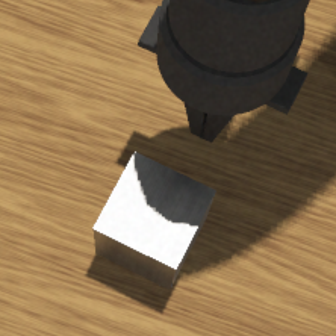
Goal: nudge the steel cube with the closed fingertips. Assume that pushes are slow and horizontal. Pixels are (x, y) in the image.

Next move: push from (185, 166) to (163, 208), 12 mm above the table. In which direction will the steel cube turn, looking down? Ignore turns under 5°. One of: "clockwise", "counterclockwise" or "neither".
neither

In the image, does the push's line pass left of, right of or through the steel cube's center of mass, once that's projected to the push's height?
Through it

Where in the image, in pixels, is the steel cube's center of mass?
(153, 223)
